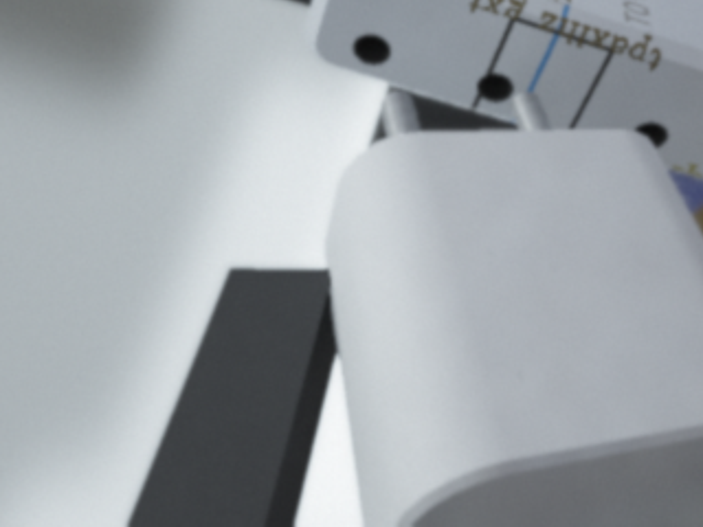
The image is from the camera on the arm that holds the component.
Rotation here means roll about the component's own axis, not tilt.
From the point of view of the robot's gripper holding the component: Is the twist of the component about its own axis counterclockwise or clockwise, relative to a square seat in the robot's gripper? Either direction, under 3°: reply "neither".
Clockwise
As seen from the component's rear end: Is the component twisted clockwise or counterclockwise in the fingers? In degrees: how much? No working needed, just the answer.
Clockwise, 17°
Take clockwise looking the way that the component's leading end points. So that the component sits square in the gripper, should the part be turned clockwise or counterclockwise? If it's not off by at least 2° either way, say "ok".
Counterclockwise
